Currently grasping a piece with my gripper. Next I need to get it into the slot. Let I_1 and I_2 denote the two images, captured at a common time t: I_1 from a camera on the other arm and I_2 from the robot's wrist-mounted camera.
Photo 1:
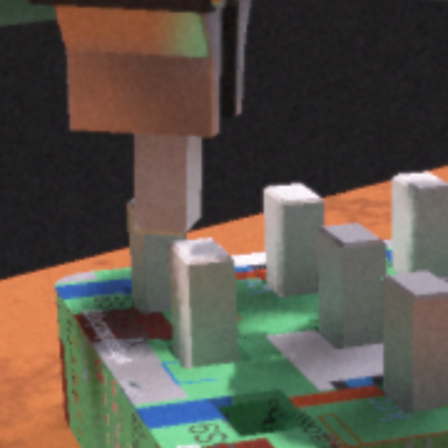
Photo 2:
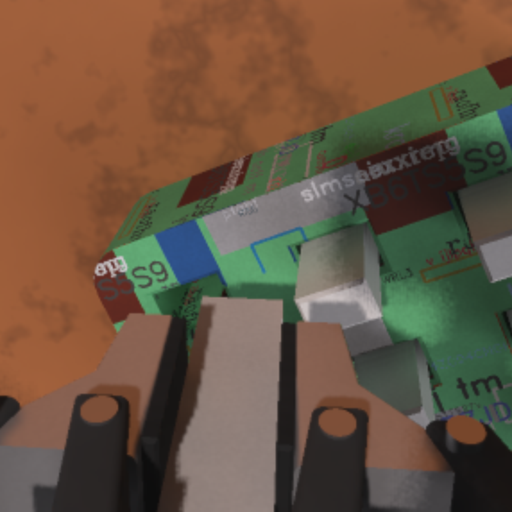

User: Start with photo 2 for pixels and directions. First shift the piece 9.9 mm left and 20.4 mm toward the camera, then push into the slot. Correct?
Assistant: No. That move goes the wrong way. Tilt the piece's rear end 4 deg left, pivoting on its tip. Turn it 25 deg counterclockwise, as seen from its rear end. Move the piece 9.9 mm left and 20.4 mm away from the camera. Then slide it straight in.
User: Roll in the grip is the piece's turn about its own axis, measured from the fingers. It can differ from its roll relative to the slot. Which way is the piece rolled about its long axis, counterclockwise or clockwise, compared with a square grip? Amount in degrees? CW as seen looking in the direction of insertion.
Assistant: 0 deg
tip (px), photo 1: (168, 227)
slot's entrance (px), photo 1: (259, 412)
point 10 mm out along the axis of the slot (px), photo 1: (258, 357)
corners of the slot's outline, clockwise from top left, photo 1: (216, 400), (275, 392), (305, 424), (242, 434)
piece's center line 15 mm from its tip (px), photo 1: (169, 141)
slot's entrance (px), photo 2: (193, 307)
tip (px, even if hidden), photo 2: (242, 317)
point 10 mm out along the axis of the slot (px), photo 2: (183, 333)
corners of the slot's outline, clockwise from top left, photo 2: (150, 298), (215, 275), (236, 317), (171, 338)
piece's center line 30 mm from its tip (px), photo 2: (227, 446)
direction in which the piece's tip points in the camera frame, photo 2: [0.06, -0.32, 0.94]
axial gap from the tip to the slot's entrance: 28.3 mm
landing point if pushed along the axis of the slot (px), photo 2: (260, 241)
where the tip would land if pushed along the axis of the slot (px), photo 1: (175, 379)
